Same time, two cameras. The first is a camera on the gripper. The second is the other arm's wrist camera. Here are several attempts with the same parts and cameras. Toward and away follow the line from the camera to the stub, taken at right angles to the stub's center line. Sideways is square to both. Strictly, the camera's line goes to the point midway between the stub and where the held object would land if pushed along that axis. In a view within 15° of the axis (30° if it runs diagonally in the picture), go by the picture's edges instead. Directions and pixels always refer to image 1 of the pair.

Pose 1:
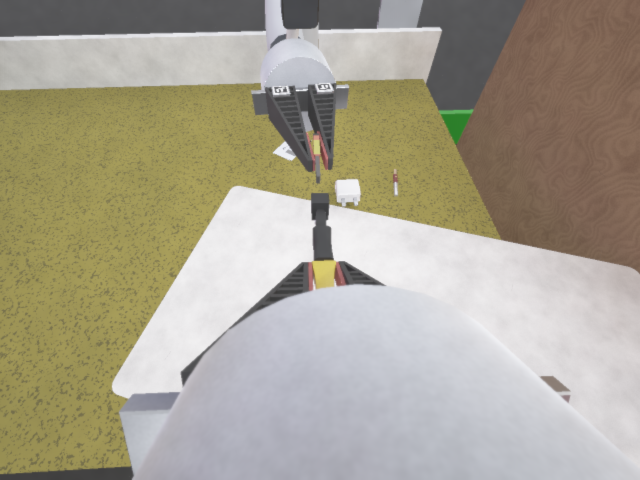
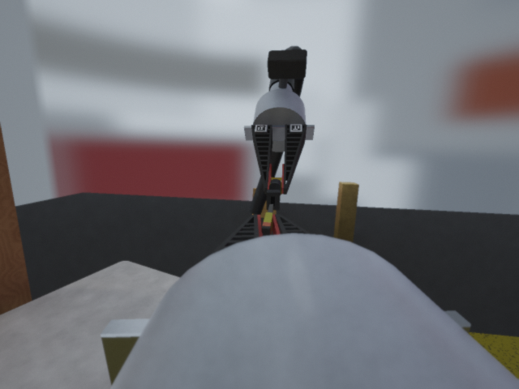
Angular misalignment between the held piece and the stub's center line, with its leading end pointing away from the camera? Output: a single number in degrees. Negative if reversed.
0

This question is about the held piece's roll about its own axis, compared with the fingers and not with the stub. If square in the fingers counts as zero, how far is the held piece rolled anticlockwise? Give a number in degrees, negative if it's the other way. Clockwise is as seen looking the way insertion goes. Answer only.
0

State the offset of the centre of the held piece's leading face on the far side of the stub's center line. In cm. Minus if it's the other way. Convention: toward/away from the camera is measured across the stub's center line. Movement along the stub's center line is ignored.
0.00

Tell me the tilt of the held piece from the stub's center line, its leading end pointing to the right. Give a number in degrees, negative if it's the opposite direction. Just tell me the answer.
0

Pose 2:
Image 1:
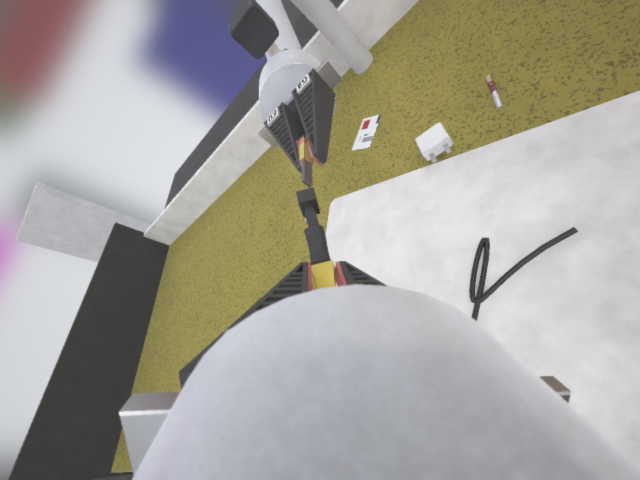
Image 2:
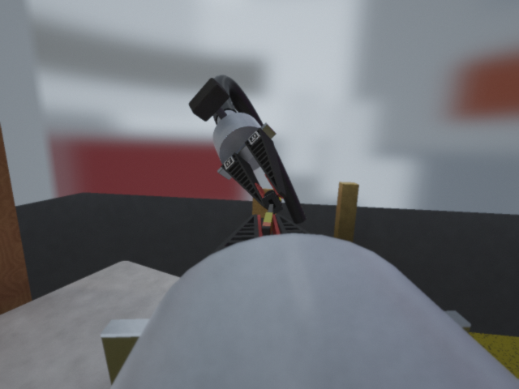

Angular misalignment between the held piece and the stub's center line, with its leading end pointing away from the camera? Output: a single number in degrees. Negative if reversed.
-6

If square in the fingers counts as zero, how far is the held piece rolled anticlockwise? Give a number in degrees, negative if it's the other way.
11

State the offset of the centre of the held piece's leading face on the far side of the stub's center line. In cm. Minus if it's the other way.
-0.02

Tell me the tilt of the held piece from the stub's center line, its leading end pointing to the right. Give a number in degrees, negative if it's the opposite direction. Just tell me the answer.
-9

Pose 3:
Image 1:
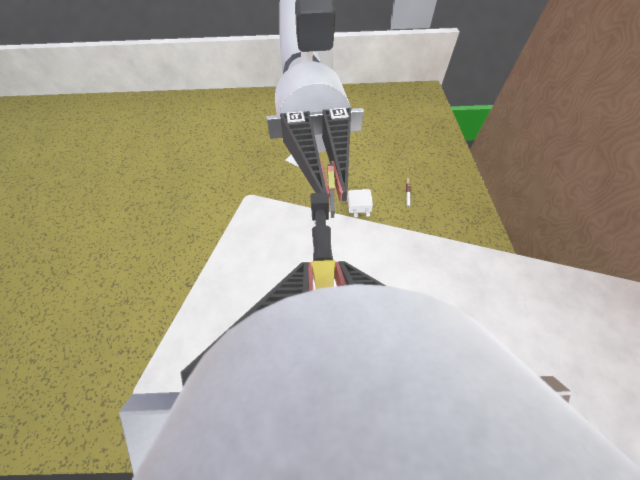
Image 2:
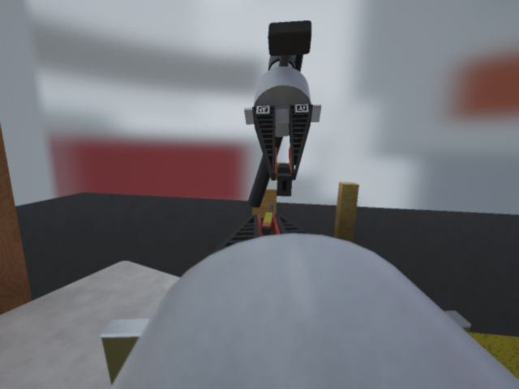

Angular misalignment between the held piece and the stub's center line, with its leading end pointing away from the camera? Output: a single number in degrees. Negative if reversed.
2

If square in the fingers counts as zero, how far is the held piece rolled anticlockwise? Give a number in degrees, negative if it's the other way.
3

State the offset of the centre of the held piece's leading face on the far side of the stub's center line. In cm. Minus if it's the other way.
-1.95

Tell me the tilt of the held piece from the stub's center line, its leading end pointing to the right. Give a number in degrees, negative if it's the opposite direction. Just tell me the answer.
-2

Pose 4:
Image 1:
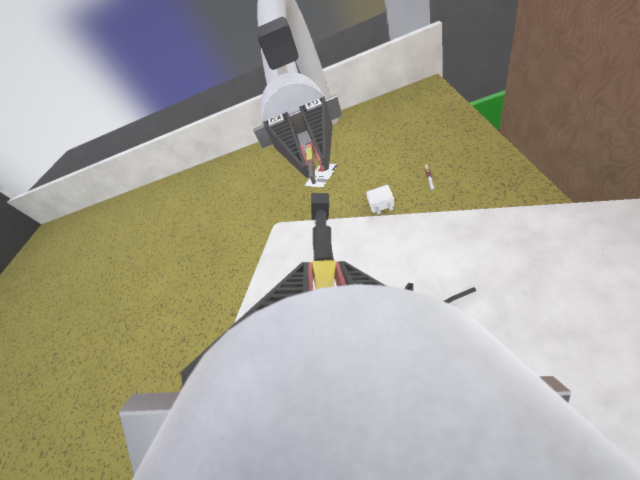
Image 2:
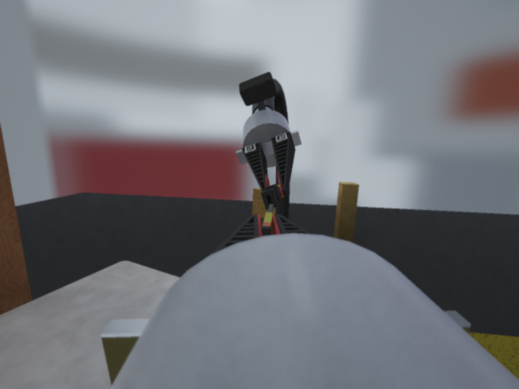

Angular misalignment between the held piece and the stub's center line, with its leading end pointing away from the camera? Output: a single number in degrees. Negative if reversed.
-8

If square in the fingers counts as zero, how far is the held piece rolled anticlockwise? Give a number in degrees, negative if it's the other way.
0

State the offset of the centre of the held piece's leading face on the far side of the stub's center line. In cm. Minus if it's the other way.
-0.08

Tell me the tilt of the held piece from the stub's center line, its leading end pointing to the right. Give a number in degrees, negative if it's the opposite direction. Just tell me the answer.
1

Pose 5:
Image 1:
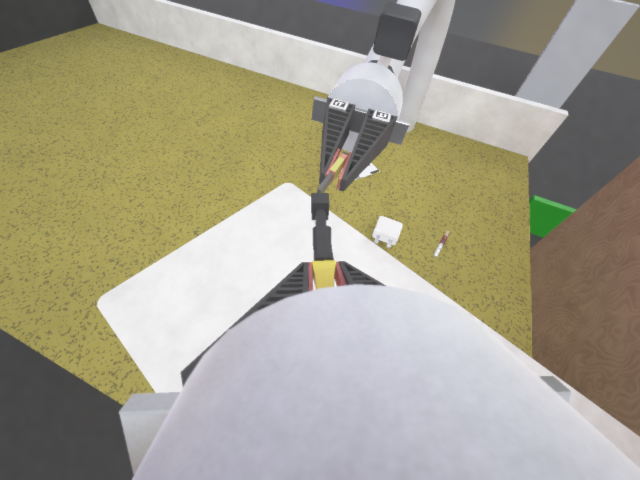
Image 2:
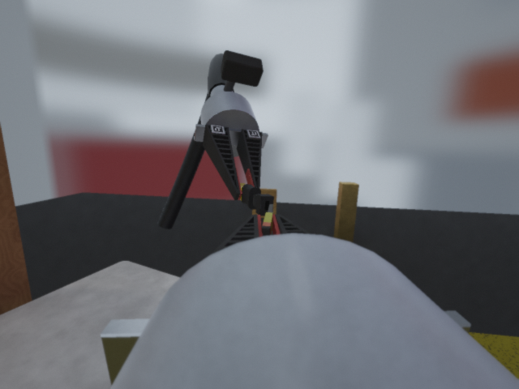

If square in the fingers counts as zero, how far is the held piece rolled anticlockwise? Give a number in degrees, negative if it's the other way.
0

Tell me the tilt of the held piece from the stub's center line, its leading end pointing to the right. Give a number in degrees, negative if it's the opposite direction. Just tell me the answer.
-26

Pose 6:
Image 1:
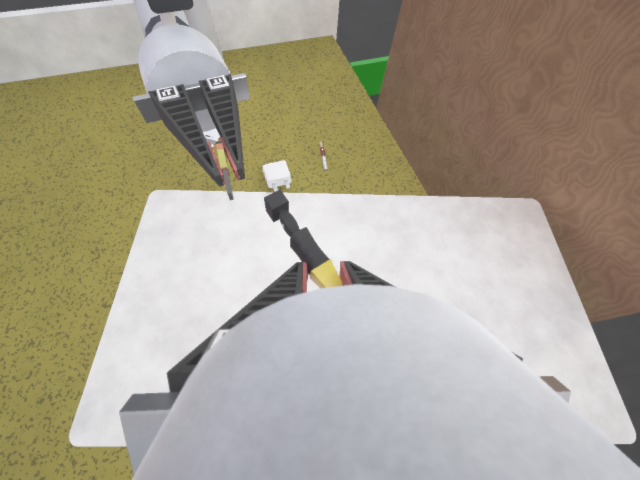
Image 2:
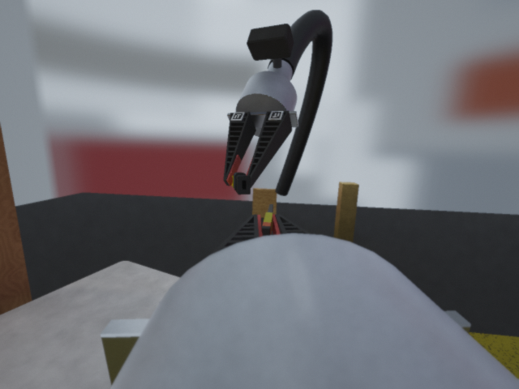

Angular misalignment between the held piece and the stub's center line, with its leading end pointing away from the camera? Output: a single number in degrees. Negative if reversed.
-7

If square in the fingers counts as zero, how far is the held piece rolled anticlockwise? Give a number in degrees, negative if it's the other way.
-5

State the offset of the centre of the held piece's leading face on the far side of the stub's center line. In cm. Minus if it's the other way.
-1.53

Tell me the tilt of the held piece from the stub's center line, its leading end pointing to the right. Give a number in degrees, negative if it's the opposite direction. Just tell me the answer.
-17
